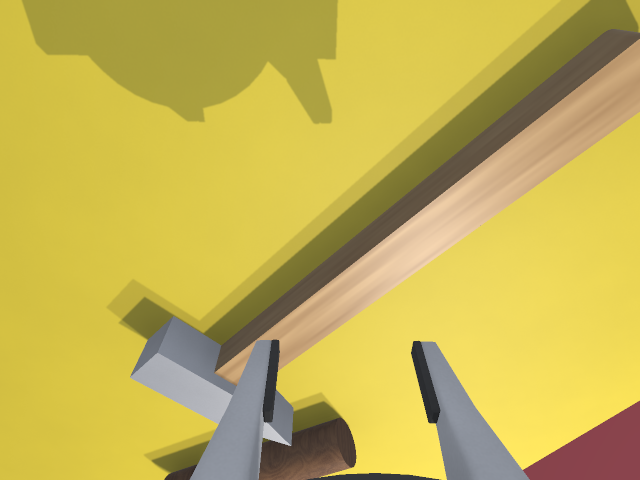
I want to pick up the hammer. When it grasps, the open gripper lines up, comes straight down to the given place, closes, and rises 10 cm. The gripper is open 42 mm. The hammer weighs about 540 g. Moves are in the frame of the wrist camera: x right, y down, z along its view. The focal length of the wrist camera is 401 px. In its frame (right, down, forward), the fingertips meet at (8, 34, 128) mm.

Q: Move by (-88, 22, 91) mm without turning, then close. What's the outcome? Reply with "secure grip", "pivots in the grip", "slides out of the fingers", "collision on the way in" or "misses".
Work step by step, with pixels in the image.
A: Open fingertips: (134, 342) and (212, 342)
Their height above the table: 15 mm
Way in: clear.
The fingers overlap it by 12 mm from their tips.
They meet a corner or a slope.
That's too steep for friction to hold.
Answer: slides out of the fingers
